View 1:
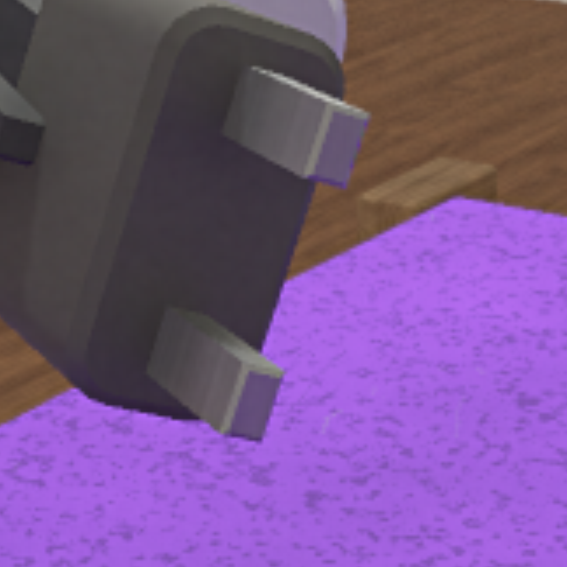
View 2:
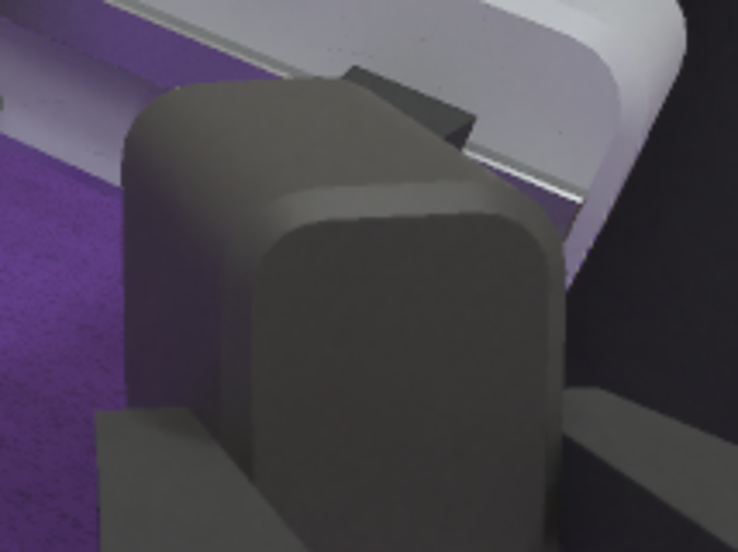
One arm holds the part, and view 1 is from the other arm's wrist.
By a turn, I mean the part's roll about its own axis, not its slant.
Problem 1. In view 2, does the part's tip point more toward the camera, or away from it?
Away
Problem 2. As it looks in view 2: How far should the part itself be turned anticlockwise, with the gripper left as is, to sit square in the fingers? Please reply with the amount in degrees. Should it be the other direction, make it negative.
0.0
